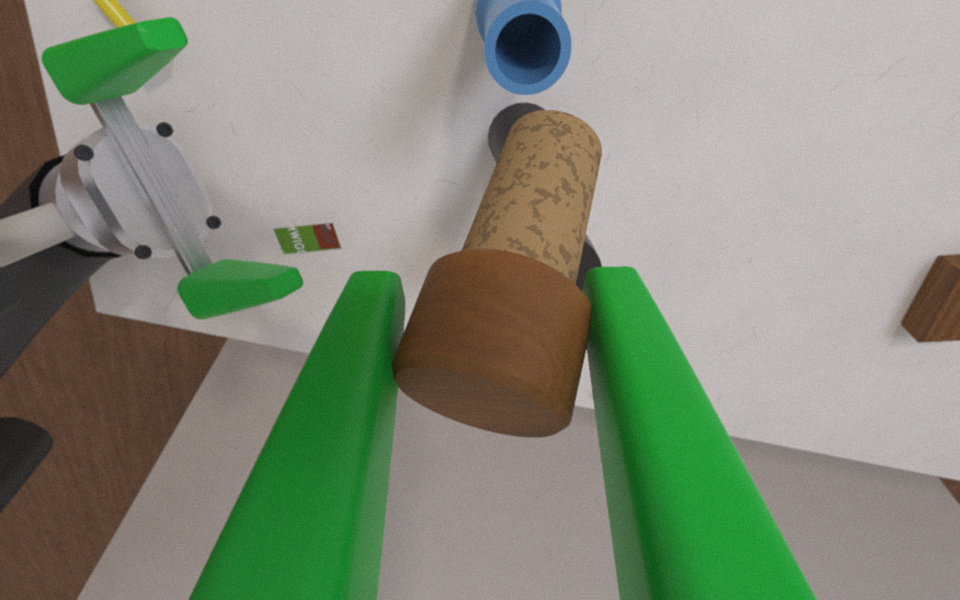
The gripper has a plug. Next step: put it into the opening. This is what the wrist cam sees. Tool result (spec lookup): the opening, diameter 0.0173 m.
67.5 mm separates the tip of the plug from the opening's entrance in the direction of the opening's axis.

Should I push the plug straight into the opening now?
No. Swing the plug's back end 16 deg to the right and 23 deg toward the top of the picture, pivoting on its tip. Then slide it straight in.

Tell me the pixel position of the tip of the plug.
[553, 148]

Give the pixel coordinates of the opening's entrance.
[527, 50]

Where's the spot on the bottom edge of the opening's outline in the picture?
[526, 84]

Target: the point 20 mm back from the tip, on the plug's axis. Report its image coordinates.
[524, 247]

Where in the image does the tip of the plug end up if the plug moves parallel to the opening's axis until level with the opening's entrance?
[527, 49]

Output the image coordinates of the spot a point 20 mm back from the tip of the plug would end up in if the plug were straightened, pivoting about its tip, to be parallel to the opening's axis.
[569, 207]
